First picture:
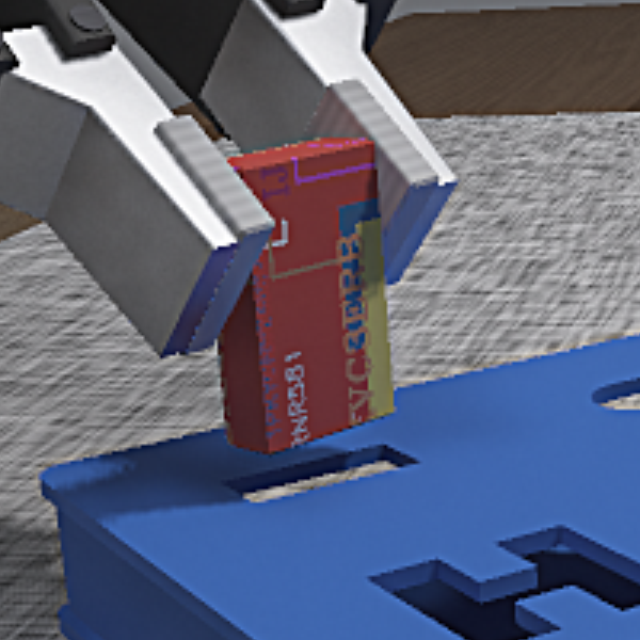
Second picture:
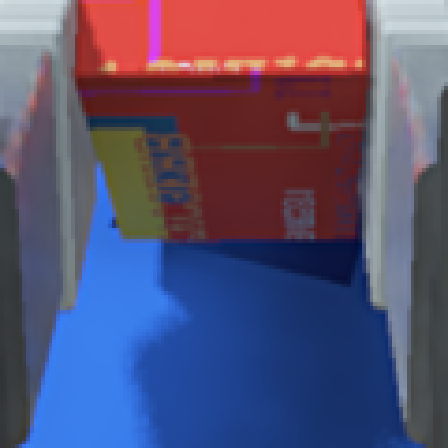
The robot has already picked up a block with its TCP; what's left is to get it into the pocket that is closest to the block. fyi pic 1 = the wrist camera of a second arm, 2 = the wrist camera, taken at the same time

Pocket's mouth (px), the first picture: (321, 472)
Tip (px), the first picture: (312, 429)
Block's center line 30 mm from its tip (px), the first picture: (293, 207)
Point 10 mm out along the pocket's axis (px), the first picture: (314, 400)
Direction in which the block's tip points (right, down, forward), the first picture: [0.07, 0.96, 0.28]
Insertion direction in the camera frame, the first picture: [0.07, 0.95, 0.29]
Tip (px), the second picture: (239, 199)
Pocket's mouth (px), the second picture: (244, 206)
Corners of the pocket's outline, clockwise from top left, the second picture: (142, 129), (376, 187), (350, 287), (109, 226)
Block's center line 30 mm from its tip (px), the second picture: (225, 64)
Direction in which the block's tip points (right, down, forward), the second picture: [-0.02, 0.45, 0.89]
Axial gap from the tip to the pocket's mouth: 5.6 mm
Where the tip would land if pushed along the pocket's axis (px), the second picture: (241, 219)
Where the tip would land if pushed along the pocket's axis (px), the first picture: (316, 469)
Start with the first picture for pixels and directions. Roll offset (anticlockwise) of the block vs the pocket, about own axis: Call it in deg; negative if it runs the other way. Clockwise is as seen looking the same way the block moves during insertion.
+16
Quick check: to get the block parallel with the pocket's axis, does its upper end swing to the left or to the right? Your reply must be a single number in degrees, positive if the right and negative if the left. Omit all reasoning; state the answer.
0
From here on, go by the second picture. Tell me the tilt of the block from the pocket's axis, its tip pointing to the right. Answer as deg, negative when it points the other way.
+1
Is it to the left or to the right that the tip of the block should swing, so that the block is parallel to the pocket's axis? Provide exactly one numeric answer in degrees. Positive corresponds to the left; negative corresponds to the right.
+1
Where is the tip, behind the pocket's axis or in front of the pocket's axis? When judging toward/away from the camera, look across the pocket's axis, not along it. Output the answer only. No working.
In front
